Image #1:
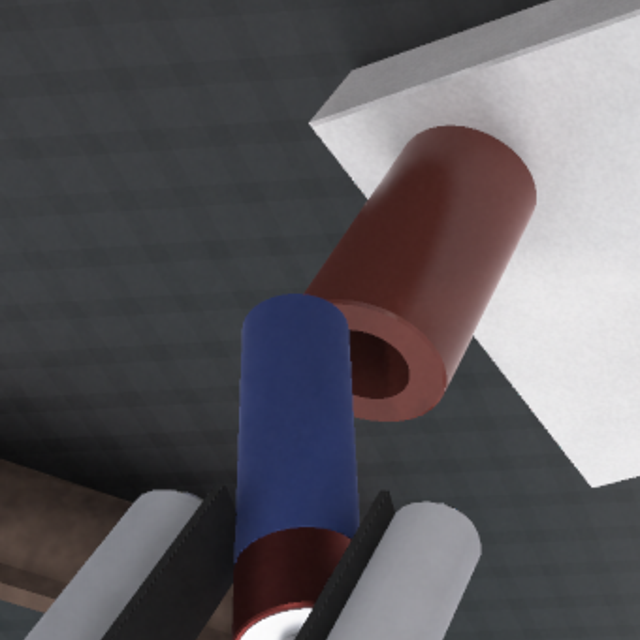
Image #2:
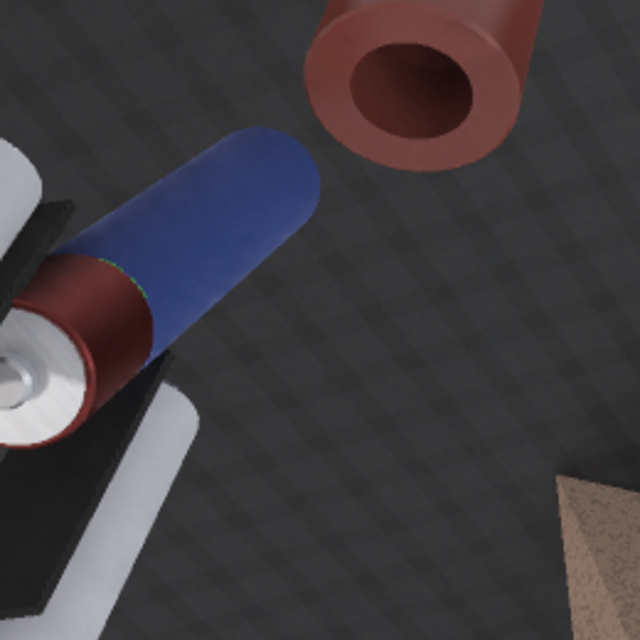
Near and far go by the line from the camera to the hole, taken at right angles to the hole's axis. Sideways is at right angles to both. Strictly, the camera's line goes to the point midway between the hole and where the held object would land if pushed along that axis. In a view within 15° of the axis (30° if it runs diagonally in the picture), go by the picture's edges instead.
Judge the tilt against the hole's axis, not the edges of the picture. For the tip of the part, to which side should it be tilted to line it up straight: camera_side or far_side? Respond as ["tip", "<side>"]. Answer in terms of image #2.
["tip", "camera_side"]
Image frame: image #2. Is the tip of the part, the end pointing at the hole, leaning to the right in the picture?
Yes
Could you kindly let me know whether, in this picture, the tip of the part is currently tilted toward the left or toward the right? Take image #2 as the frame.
The tip is tilted toward the right.
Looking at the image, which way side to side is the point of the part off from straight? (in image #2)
Right
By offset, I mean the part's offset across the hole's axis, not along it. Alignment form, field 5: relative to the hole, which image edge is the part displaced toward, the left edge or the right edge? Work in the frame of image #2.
Left edge
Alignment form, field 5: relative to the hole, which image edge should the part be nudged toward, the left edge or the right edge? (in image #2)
Right edge
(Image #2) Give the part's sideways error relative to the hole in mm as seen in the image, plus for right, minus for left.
-9.6 mm
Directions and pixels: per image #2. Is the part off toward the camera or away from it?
away
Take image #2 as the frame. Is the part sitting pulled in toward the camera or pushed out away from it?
Pushed out away from the camera, 8.5 mm.
